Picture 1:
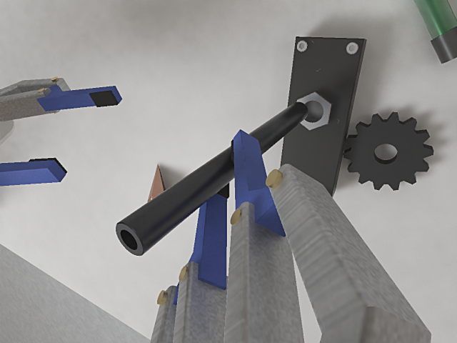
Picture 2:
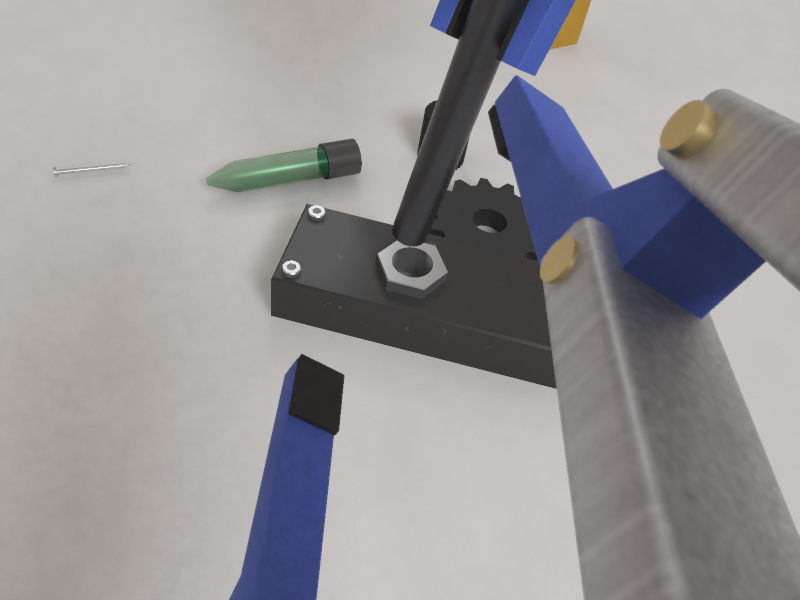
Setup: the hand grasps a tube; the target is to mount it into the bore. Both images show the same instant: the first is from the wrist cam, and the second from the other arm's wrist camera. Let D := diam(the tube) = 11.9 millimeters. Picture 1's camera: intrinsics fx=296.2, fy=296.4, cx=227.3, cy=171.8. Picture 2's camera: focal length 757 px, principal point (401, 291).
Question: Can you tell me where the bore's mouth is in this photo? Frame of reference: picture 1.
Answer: (312, 111)

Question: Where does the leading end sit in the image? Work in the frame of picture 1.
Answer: (298, 111)

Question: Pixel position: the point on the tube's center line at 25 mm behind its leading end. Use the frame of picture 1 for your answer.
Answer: (282, 123)

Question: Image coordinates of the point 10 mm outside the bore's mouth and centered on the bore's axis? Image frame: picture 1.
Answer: (308, 114)

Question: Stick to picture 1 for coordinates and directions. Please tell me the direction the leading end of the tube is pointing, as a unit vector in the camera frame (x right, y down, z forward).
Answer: [0.54, -0.43, 0.72]

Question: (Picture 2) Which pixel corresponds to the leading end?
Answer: (409, 232)

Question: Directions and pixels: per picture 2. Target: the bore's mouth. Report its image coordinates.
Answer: (412, 262)

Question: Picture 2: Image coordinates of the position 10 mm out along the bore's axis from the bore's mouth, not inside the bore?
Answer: (416, 241)

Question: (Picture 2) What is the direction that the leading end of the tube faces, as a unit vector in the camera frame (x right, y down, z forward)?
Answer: [-0.23, 0.56, 0.80]

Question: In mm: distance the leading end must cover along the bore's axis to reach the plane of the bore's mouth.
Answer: 17.9 mm

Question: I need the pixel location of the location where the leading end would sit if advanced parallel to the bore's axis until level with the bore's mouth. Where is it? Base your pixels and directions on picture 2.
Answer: (402, 269)

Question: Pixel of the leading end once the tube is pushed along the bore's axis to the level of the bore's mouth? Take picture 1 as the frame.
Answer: (305, 107)

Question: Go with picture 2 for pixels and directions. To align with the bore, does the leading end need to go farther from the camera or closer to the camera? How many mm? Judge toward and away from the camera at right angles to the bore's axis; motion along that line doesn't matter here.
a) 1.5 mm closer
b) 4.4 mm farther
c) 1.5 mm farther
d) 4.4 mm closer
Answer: b

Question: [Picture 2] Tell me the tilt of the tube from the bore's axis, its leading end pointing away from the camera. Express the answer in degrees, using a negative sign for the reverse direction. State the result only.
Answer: 6

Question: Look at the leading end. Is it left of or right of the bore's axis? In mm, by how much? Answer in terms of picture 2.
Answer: 2.9 mm left

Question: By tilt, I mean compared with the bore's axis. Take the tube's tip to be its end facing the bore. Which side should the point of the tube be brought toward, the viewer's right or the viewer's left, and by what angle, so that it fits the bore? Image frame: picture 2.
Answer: The viewer's right, 7°

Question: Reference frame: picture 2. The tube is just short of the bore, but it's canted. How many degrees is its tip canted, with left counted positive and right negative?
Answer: +7°
